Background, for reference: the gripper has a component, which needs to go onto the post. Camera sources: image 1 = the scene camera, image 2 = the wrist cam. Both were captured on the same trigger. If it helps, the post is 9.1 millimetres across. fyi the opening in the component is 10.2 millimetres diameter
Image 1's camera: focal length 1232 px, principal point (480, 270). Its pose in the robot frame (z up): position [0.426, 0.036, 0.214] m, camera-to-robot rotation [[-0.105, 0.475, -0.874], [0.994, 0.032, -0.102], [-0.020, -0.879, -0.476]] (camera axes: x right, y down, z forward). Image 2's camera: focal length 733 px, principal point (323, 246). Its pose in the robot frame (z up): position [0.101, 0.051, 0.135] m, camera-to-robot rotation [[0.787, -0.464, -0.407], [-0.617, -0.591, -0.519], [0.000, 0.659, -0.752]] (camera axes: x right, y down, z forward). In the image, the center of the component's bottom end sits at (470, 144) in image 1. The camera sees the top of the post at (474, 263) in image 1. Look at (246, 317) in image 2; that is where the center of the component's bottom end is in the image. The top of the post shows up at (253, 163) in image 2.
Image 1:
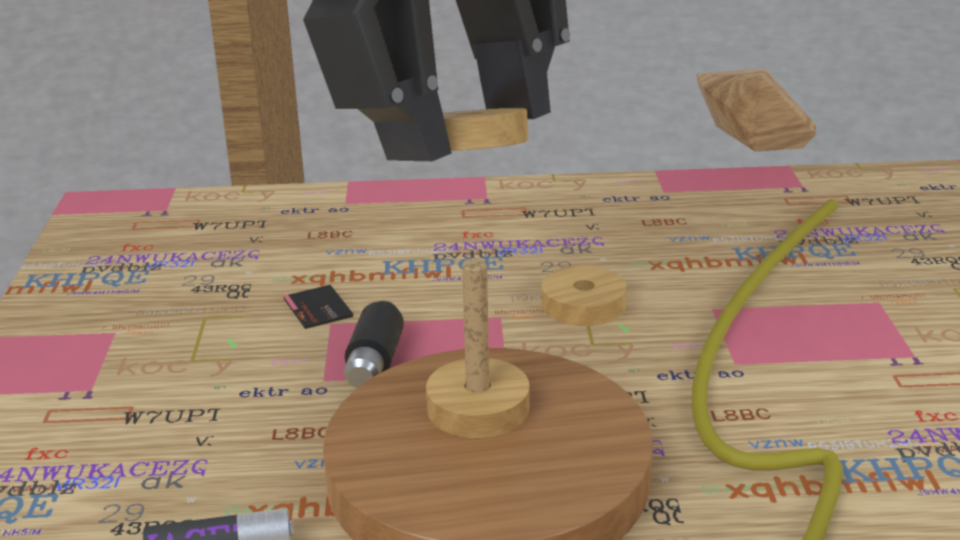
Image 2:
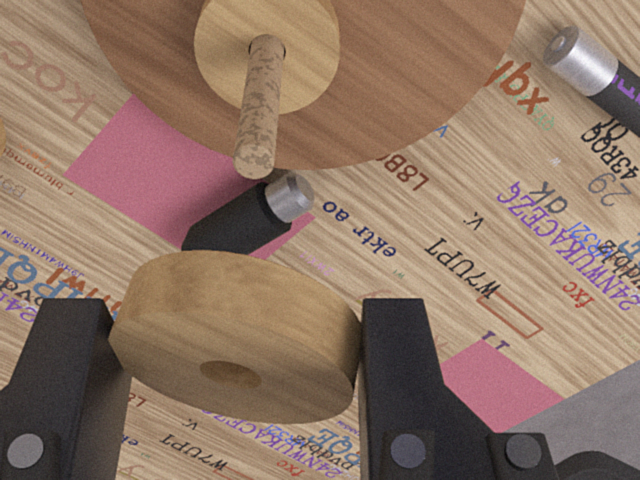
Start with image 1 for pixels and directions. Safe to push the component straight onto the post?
Not yet. Swing the component's back end 3 degrees to the right and 18 degrees nearer to the camera, pivoting on its leading end. Shift the component 3 mm further from the camera. Then push it straight on.
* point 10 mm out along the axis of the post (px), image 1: (473, 238)
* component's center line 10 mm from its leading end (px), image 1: (468, 115)
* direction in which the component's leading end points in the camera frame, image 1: [0.07, 0.98, 0.18]
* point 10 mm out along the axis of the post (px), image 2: (249, 191)
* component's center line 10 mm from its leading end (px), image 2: (231, 371)
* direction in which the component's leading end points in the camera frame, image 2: [0.18, -0.82, 0.55]
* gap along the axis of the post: 48 mm
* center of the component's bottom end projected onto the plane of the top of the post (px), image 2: (263, 155)
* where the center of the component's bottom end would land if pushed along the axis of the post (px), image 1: (474, 267)
